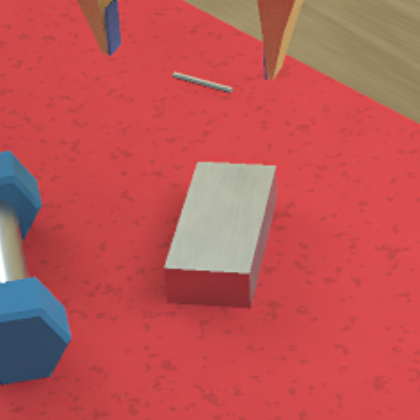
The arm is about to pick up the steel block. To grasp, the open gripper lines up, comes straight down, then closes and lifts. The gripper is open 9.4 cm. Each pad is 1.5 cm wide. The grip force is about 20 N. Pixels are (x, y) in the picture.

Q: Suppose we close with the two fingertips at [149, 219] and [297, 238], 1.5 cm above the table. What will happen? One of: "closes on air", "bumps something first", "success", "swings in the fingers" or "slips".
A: success
